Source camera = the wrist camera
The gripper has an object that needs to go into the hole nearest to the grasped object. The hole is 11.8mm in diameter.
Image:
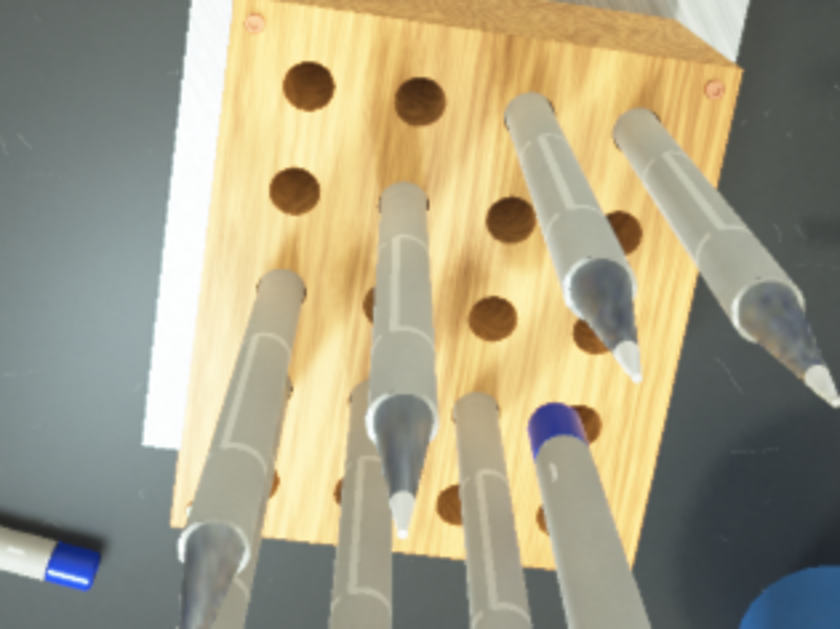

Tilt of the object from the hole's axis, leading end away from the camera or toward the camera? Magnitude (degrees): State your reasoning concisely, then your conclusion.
If it were straight, the object would be seen about 36° from end-on
It's seen about 26° from end-on
Its rear end leans 36 - 26 = 10° toward the camera, so its leading end points away from the camera
=> 10° away
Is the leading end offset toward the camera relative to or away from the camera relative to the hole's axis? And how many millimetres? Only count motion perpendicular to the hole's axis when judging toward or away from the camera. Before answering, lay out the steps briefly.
Leading end at (554, 426), hole at (493, 319)
Gap along the axis ≈ 39.9 mm
Pushed straight in, it lands at (528, 321)
Its miss has a component of 9.3 px away from the camera
Scale that way ≈ 3.89 px/mm
Offset = 9.3 / 3.89 = 2.4 mm
=> 2.4 mm away
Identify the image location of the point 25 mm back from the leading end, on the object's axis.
(572, 495)
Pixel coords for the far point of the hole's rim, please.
(497, 341)
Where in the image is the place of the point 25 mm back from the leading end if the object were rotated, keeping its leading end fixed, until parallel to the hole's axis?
(576, 517)
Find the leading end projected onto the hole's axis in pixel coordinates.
(511, 423)
